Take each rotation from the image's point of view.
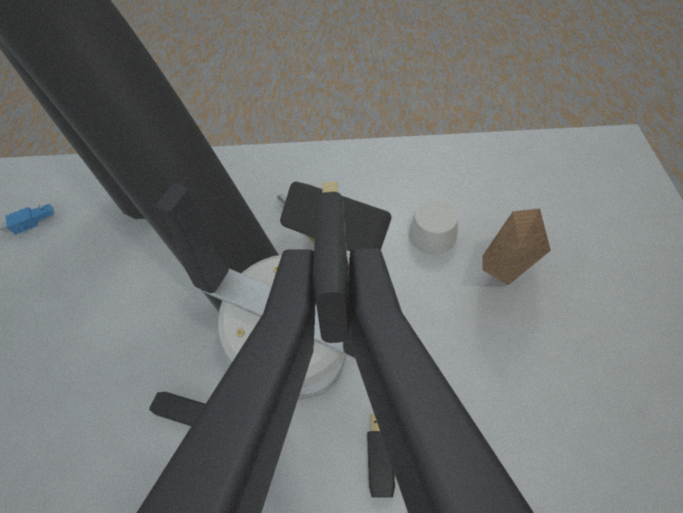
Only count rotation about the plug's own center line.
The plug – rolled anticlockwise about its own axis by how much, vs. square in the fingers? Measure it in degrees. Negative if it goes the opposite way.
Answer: 4
